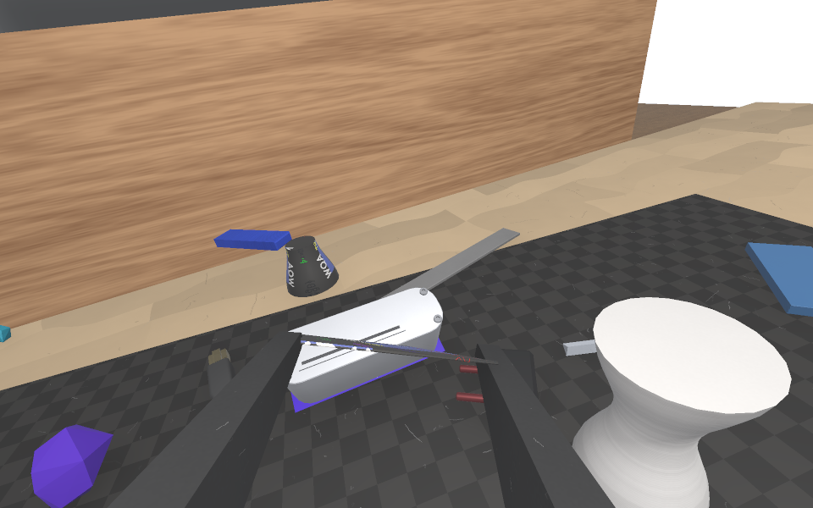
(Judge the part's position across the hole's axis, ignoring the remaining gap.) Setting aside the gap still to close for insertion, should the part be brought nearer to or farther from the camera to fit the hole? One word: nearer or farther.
farther
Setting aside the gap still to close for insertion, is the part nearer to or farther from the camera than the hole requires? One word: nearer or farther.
nearer
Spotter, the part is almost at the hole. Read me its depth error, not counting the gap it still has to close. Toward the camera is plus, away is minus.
+5.3 mm
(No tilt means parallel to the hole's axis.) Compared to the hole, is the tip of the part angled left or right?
Left.
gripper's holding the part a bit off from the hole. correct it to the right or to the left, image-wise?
to the left
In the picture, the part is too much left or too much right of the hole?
Too much right
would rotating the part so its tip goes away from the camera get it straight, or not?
no
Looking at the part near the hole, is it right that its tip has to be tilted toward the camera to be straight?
Yes
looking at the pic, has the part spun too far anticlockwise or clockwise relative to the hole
clockwise
